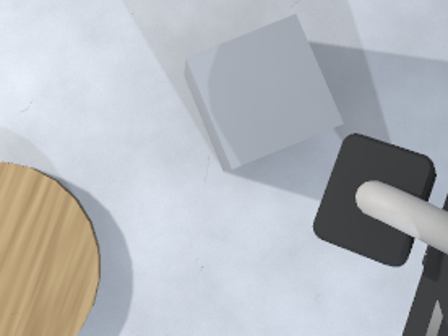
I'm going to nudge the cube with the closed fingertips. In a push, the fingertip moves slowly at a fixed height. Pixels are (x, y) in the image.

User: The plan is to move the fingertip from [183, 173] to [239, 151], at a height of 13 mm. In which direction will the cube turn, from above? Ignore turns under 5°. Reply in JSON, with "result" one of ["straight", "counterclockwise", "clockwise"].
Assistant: {"result": "counterclockwise"}
